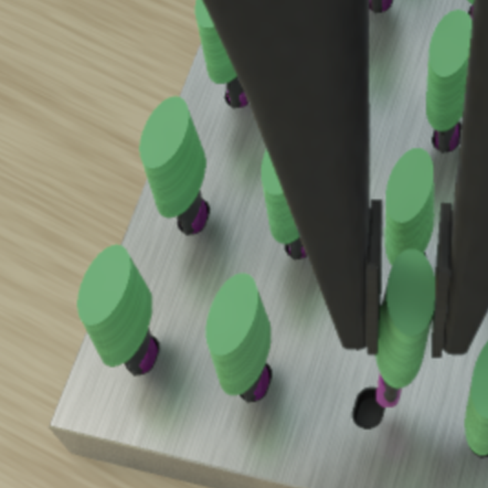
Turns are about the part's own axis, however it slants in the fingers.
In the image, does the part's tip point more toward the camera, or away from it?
away
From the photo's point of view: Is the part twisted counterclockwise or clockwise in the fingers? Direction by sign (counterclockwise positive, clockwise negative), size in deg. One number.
0
